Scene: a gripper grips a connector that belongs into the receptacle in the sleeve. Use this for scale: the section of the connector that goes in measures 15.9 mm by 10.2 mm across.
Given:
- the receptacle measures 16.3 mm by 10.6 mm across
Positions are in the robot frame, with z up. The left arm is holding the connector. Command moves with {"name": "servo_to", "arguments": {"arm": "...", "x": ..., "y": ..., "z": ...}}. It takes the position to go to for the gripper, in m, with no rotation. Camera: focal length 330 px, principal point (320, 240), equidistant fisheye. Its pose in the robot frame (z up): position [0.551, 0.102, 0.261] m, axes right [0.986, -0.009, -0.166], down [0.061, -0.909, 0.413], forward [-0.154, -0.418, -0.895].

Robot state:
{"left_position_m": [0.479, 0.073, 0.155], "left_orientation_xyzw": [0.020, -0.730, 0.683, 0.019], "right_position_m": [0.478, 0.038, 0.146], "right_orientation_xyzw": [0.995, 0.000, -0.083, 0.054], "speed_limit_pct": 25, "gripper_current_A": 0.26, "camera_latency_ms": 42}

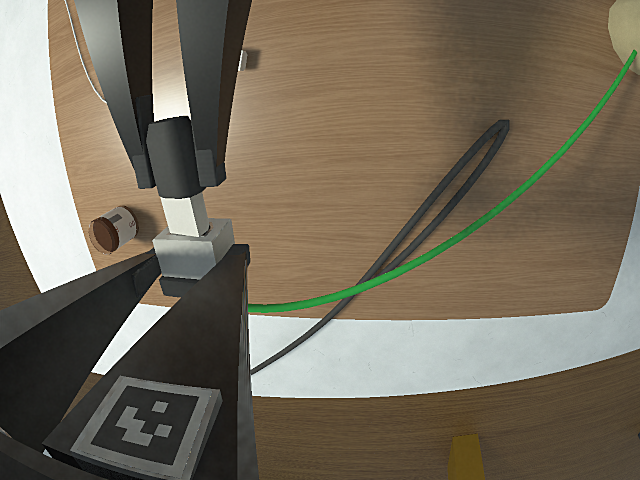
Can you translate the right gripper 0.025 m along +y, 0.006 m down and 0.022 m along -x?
{"name": "servo_to", "arguments": {"arm": "right", "x": 0.456, "y": 0.063, "z": 0.140}}

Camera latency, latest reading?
42 ms

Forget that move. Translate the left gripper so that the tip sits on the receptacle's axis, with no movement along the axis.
{"name": "servo_to", "arguments": {"arm": "left", "x": 0.478, "y": 0.073, "z": 0.153}}
